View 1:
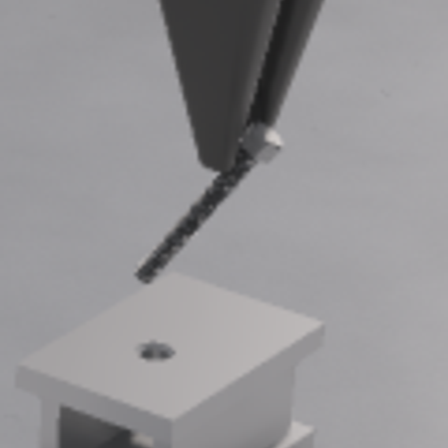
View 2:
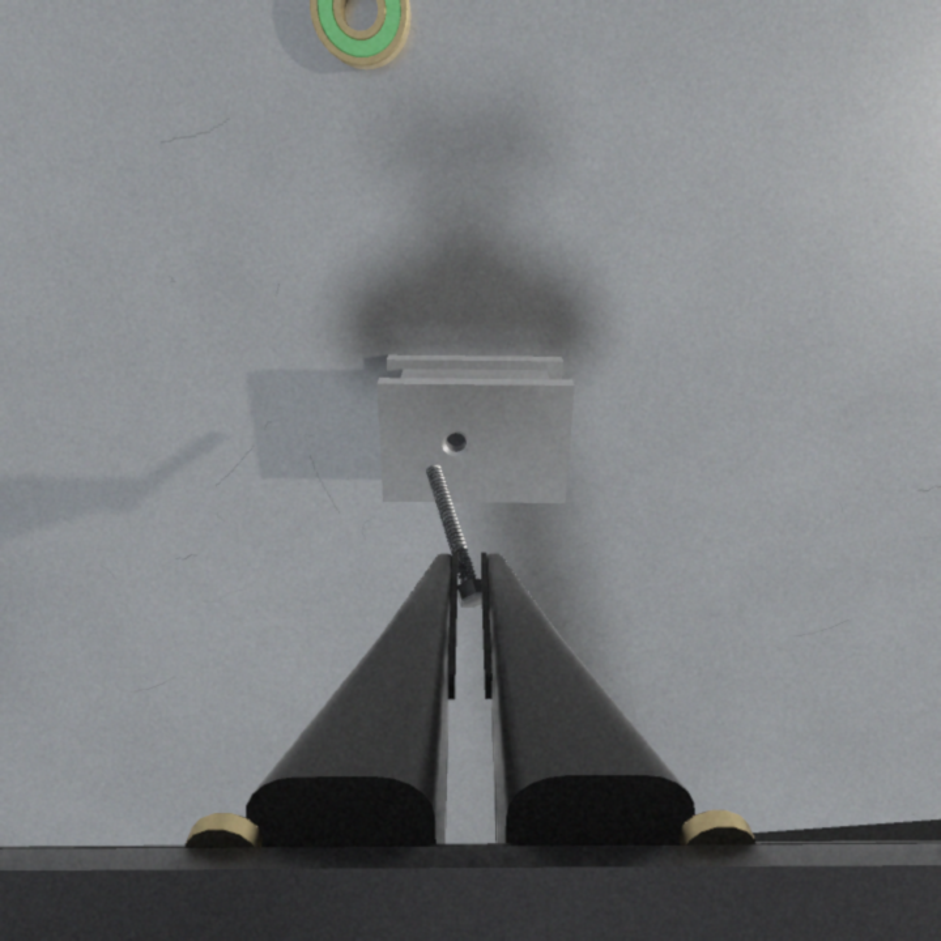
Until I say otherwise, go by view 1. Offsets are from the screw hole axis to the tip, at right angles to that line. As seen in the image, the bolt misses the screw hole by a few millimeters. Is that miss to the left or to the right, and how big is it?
To the left, 2.4 mm
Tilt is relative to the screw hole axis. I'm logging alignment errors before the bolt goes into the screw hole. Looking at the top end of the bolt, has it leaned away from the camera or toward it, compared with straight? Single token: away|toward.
toward
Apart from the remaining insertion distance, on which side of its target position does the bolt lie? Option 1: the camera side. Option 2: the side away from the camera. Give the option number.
1
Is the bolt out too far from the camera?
No
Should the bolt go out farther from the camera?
Yes
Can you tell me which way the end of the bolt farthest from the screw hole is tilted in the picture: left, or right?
Right
